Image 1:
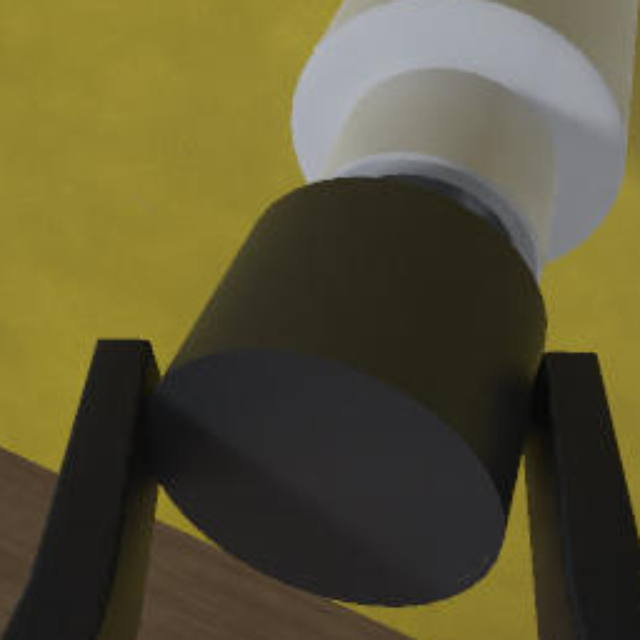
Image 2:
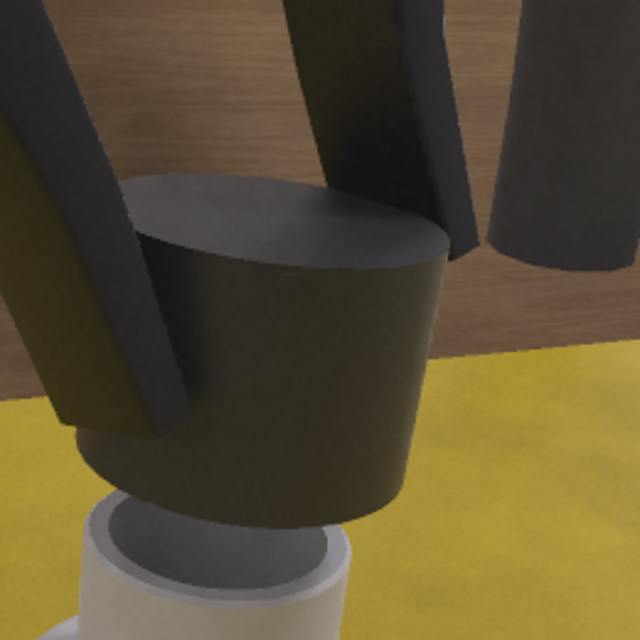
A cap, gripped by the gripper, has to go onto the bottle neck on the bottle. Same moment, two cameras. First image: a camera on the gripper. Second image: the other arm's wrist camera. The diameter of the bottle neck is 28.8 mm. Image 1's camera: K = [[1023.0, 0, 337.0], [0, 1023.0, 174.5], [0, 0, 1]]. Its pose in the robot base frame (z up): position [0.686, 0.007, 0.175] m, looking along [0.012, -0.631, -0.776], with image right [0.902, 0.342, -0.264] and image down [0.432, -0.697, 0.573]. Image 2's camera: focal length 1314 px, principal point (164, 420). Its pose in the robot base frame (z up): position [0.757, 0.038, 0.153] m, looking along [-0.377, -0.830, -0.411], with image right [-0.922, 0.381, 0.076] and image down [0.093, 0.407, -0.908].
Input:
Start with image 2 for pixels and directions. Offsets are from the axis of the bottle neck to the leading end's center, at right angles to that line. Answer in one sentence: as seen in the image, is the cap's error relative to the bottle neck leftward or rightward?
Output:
Its error is rightward.
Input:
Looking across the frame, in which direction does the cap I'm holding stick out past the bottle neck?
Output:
To the right.
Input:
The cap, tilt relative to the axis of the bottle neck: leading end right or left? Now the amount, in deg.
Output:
Left, 2°
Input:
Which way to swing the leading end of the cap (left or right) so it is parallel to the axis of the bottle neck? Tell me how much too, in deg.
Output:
Right, 2°
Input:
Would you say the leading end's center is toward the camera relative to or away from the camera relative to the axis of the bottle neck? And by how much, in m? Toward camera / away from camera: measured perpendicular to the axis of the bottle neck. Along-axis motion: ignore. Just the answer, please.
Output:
Away, 0.0004 m
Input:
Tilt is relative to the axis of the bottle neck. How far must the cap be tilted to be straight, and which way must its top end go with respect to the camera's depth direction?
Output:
2 degrees, top end toward the camera
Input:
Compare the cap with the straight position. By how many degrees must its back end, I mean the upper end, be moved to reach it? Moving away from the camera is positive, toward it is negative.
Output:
-2°
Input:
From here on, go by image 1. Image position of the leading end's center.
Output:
(389, 304)
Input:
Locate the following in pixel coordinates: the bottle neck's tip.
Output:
(417, 256)
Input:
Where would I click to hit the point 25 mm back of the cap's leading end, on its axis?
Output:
(317, 485)
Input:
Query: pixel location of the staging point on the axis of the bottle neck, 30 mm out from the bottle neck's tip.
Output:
(352, 458)
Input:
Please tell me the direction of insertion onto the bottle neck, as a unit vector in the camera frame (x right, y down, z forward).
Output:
[0.26, -0.57, 0.78]
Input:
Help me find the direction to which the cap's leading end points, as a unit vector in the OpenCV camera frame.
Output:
[0.30, -0.56, 0.77]
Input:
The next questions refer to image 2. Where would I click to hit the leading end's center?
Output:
(239, 452)
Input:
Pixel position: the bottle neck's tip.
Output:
(217, 531)
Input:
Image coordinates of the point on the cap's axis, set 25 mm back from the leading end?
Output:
(272, 219)
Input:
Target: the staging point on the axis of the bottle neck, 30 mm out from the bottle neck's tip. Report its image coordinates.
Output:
(246, 263)
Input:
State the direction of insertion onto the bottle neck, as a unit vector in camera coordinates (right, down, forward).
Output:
[-0.08, 0.91, 0.41]
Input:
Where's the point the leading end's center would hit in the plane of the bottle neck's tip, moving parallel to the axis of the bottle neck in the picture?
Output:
(230, 530)
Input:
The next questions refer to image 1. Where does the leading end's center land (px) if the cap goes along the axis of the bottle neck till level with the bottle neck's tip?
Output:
(407, 250)
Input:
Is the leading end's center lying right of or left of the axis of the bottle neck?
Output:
Left
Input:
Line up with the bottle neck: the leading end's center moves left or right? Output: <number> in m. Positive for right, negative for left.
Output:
0.0013
